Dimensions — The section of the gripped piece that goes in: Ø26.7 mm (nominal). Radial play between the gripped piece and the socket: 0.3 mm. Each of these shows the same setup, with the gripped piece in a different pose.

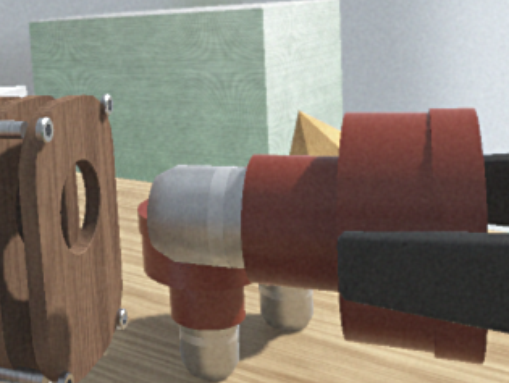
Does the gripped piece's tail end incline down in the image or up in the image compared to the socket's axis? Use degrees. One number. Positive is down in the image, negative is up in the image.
0.0
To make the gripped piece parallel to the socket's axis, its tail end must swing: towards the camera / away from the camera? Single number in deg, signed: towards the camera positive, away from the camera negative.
0.0
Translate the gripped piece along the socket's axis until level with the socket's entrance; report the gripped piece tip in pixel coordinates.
(81, 206)
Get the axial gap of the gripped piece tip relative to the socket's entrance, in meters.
0.0244

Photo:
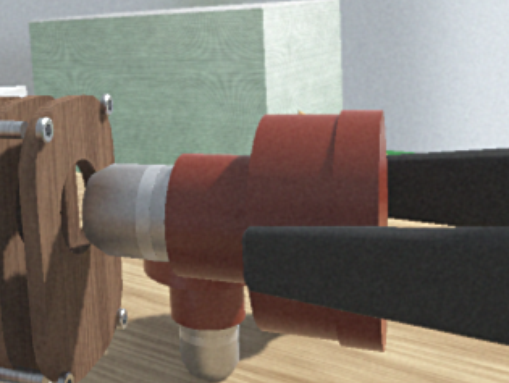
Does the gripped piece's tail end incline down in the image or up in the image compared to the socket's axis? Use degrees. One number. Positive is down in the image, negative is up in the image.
0.1
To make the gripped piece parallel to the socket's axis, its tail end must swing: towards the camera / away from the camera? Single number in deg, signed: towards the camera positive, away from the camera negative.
0.1
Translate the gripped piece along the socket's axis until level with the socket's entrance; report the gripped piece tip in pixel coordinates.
(81, 207)
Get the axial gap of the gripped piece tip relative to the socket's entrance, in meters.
0.0049

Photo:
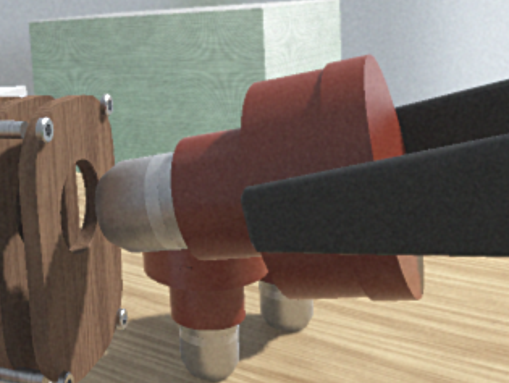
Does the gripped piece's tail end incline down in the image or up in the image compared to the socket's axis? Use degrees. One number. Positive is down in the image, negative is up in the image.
-9.4
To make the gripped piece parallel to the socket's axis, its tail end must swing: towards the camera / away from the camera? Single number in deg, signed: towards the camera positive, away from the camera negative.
-6.7
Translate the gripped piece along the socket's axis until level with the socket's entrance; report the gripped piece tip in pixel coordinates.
(84, 206)
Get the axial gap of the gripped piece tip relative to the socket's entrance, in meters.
0.0094

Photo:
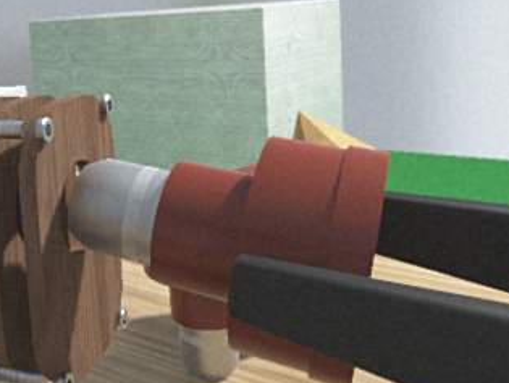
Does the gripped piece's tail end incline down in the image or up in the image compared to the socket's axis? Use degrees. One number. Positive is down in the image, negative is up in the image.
9.2
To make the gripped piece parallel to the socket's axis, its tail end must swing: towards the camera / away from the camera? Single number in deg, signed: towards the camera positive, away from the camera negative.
3.6
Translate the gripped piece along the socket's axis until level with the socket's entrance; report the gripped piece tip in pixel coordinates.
(75, 199)
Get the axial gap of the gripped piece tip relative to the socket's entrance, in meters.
0.0027

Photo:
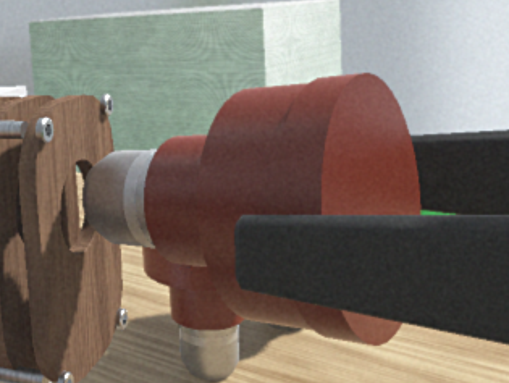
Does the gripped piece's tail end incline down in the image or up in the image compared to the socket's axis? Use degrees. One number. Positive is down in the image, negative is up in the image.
-0.9
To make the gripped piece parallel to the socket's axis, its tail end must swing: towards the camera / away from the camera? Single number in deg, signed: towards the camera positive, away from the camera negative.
-17.1
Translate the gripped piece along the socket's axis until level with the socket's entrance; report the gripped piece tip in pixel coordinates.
(81, 195)
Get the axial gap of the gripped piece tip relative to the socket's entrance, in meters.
0.0080

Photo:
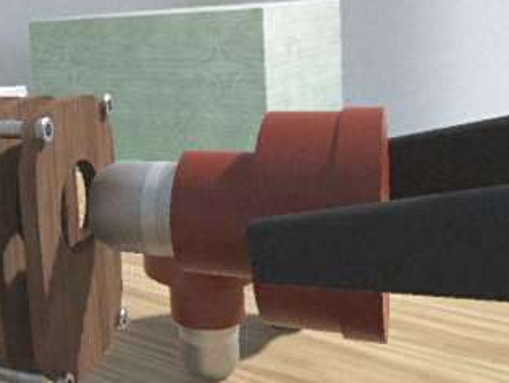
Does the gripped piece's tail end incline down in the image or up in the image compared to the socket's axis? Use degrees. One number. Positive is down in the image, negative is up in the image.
0.0
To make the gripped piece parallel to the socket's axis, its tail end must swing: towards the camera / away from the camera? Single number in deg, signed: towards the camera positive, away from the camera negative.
0.0
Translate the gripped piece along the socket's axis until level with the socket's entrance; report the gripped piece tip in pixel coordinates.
(86, 203)
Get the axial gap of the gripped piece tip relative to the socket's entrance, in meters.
0.0052

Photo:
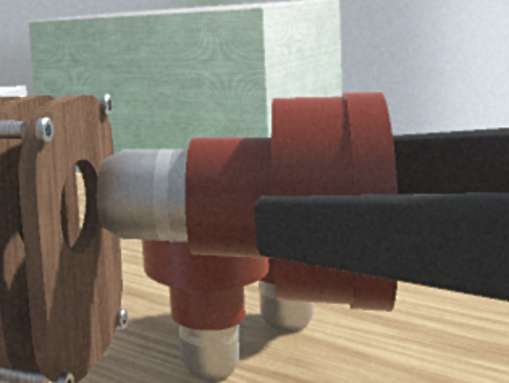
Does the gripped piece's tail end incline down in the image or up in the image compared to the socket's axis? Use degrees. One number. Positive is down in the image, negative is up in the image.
-2.0
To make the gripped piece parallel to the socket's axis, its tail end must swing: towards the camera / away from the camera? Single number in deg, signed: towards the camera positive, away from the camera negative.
8.0
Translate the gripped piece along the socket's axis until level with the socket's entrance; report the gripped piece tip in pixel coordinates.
(91, 192)
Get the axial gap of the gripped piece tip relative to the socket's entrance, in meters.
0.0050

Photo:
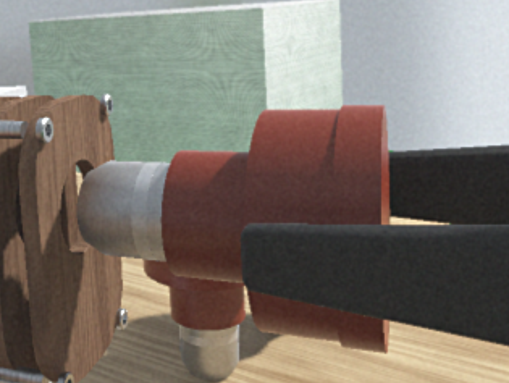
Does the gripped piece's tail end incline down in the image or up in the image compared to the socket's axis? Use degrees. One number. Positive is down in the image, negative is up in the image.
0.0
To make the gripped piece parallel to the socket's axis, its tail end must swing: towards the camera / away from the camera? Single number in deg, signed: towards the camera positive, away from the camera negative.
0.0
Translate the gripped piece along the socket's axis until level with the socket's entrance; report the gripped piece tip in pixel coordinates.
(75, 205)
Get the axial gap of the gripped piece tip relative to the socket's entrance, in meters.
0.0055
